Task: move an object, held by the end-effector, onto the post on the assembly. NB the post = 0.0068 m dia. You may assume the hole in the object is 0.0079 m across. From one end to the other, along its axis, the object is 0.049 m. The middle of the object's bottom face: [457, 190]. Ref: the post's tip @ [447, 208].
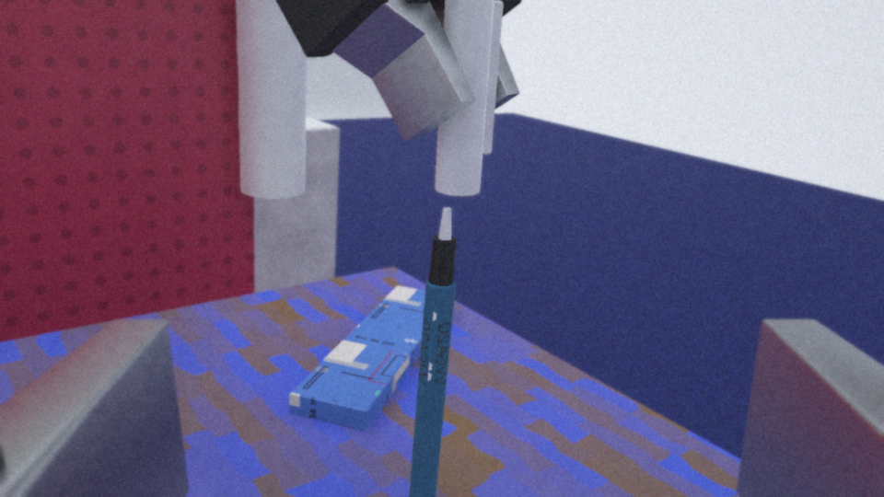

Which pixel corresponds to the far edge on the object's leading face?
[457, 184]

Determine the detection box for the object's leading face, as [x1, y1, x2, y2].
[435, 184, 479, 196]

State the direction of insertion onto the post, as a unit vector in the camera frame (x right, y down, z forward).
[-0.08, 0.94, 0.32]

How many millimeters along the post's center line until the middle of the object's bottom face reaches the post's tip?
4.5 mm

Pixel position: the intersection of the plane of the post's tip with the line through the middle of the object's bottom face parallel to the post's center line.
[455, 206]

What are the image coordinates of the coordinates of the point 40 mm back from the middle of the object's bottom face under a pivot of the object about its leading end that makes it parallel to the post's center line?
[471, 32]

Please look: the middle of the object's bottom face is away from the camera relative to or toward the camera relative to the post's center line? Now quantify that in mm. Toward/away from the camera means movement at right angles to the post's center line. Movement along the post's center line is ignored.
away, 2.4 mm

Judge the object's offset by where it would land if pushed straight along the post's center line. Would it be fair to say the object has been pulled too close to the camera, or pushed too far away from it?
pushed

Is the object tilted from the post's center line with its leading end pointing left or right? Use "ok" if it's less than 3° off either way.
ok

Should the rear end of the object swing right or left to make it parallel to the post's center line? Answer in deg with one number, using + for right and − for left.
+1

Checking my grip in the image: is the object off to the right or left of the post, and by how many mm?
Right, 2.2 mm

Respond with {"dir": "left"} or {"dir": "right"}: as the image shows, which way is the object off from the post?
{"dir": "right"}
